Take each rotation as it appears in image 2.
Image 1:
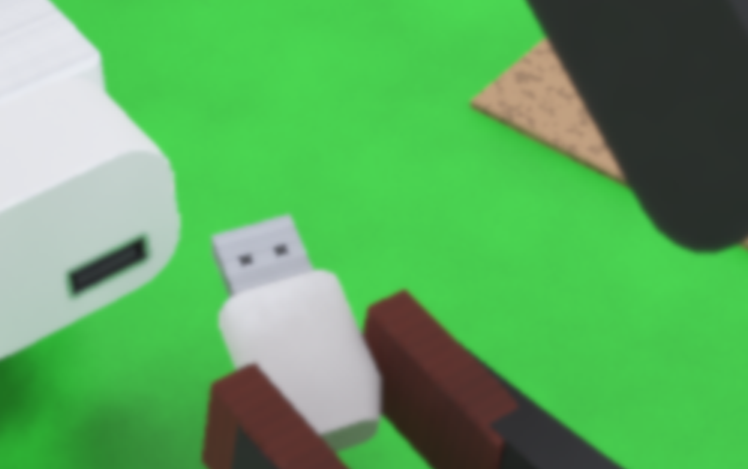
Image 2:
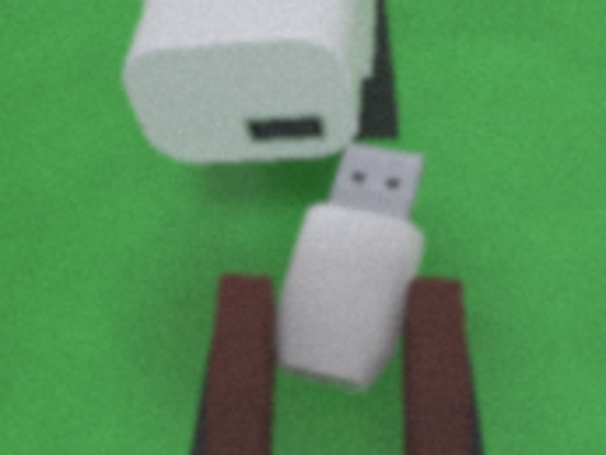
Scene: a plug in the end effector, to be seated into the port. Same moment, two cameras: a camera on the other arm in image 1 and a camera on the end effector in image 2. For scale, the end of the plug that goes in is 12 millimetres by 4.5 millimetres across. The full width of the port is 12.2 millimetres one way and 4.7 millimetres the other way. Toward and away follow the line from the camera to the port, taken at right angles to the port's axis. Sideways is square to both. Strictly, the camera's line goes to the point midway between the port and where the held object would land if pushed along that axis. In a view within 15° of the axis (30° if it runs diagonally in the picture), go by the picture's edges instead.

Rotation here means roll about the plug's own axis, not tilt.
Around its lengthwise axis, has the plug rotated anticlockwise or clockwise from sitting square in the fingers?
Anticlockwise
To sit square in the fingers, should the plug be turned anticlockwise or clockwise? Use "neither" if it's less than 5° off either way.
Clockwise
